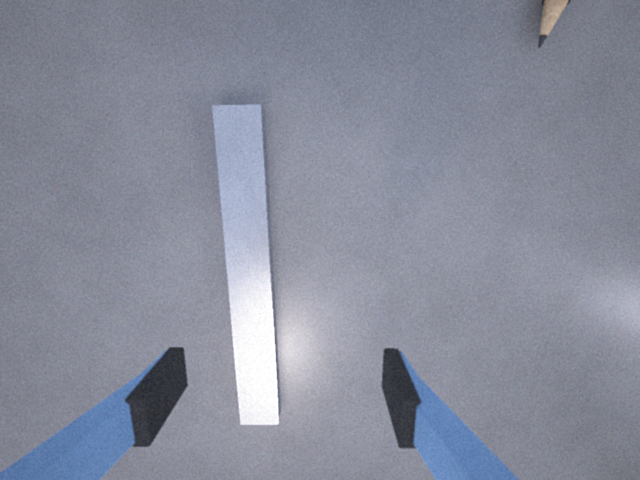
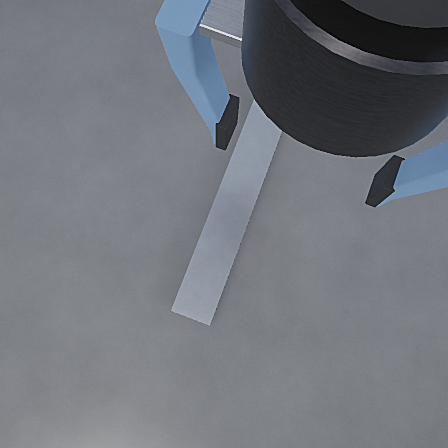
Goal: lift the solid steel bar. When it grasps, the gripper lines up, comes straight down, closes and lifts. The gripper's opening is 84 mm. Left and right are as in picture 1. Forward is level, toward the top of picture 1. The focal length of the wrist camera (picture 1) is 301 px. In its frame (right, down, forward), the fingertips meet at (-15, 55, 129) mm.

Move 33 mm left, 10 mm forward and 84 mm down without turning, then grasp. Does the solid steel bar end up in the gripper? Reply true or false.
true

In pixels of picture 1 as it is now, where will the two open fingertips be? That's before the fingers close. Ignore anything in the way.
(189, 278) and (310, 278)

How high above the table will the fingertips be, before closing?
5 mm
